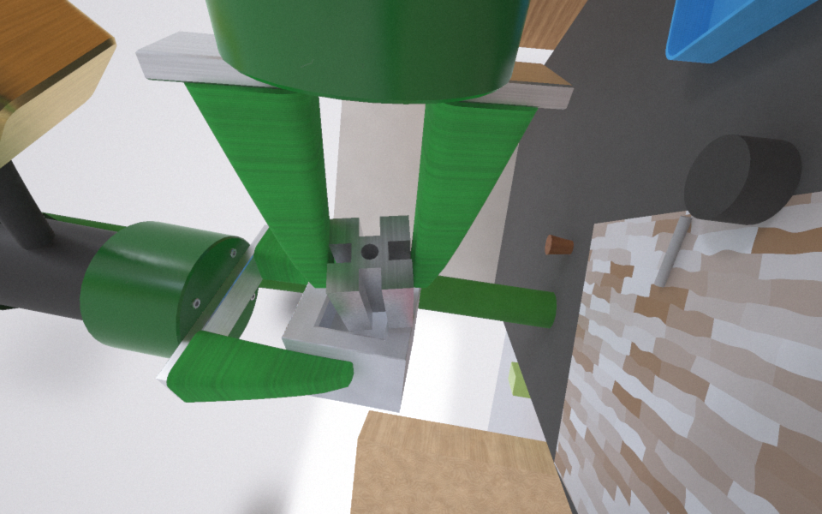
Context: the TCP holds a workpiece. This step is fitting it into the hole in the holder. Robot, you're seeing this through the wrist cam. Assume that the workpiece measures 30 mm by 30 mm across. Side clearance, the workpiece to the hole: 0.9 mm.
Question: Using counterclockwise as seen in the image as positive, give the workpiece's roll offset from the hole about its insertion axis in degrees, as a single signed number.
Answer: 14
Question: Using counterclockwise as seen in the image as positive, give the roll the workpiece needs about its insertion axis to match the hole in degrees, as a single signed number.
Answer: -14
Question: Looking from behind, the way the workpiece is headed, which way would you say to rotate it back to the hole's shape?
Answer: Clockwise.
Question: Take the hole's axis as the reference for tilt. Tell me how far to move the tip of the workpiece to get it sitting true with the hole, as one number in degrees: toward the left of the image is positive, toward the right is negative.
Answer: 5°
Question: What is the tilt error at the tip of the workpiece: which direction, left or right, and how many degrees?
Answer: Right, 5°
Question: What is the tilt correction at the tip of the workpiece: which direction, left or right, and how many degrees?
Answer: Left, 5°
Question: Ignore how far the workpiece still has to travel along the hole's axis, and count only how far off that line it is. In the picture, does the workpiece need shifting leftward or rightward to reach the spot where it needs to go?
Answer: It needs shifting leftward.
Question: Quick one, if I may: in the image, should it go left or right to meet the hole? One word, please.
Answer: left
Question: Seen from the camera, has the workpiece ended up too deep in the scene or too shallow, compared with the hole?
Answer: Too shallow
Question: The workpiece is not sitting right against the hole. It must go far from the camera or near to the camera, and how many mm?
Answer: Far from the camera, by 3.0 mm.
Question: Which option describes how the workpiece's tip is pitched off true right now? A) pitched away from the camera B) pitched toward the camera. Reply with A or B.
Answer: A
